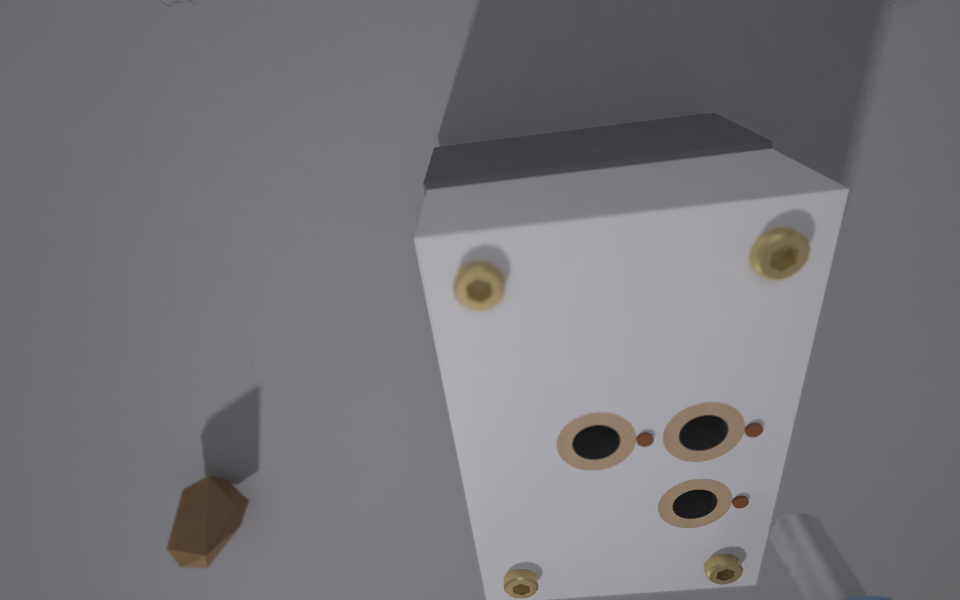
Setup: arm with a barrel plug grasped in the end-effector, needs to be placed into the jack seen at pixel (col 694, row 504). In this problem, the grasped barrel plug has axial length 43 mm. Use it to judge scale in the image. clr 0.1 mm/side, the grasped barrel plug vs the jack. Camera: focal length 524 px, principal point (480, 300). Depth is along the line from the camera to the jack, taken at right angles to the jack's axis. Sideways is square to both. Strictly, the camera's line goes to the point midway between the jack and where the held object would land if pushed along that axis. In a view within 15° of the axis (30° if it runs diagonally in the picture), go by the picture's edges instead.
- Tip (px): (791, 524)
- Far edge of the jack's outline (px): (701, 516)
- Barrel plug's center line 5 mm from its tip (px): (815, 565)
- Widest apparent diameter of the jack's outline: 46 px
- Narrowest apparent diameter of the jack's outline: 29 px
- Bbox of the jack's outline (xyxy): [672, 489, 717, 518]
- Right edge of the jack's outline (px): (716, 496)
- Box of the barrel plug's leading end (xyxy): [773, 512, 809, 535]
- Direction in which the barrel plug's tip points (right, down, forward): [0.00, -0.50, 0.87]
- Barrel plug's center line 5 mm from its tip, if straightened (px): (815, 565)
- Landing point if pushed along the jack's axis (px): (763, 476)
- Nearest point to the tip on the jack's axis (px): (715, 552)
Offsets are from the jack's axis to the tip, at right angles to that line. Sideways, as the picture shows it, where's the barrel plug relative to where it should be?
Too far right
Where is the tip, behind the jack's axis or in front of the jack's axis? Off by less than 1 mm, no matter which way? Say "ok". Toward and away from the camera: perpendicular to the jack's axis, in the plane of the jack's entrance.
ok
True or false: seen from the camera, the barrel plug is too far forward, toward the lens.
True
